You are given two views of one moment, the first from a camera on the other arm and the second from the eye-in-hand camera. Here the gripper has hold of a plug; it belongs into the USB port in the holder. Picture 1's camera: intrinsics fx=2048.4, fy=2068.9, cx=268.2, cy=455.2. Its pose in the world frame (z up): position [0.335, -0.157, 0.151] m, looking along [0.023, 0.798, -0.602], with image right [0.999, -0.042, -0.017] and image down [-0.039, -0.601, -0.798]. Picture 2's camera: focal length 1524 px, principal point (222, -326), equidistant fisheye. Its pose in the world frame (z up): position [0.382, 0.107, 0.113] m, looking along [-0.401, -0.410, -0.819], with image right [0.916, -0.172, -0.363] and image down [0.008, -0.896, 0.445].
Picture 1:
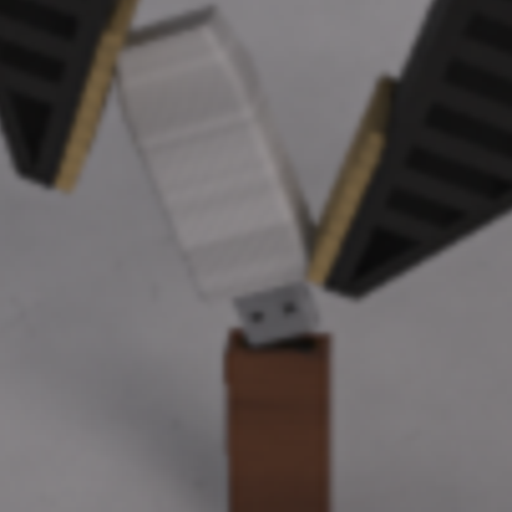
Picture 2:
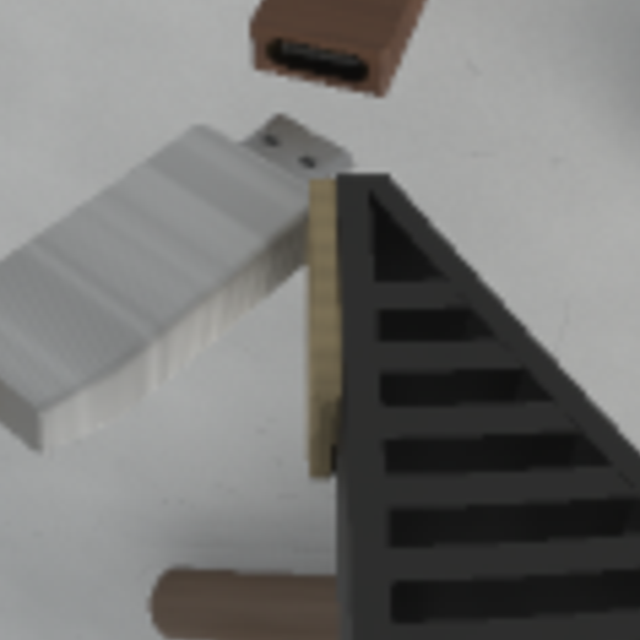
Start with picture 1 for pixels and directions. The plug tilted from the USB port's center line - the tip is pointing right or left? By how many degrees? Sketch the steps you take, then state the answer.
Tip at (285, 333)
30 mm back along its center line: (183, 76)
If it were straight, that would be at (282, 73)
The difference has a component of 99.9 px left
At about 10.18 px/mm, that's 99.9 / 10.18 = 9.8 mm
Its tail end leans asin(9.8 / 30) = 19° that way, so its tip points right
So: Right, 19°
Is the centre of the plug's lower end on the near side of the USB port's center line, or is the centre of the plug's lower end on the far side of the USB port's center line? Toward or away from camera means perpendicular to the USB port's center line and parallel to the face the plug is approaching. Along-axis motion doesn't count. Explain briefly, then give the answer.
Picture 1: tip at (285, 333), USB port at (278, 342)
Picture 2: tip at (314, 141), USB port at (316, 61)
Let g be the gap along the axis, d the offset away from picture 1's camera, and s the offset to the right in picture 1
s ≈ 0.8 mm
In picture 1 it looks 1.0 mm out along the axis: 0.83 g + 0.56 d = 1.0
In picture 2 it looks 5.9 mm out along the axis: 0.71 g - 0.63 d - 0.3 s = 5.9
Solving: g = 4.4 mm, d = -4.8 mm
So: Near side
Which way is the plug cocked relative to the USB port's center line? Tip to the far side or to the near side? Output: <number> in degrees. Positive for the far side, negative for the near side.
-7
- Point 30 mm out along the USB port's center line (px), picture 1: (274, 92)
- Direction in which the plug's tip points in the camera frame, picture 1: [0.34, 0.81, 0.47]
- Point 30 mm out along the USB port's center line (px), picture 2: (173, 339)
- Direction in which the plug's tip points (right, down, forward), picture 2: [0.66, -0.30, 0.69]
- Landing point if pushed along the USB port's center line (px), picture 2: (331, 106)
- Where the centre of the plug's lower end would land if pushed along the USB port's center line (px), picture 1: (286, 368)
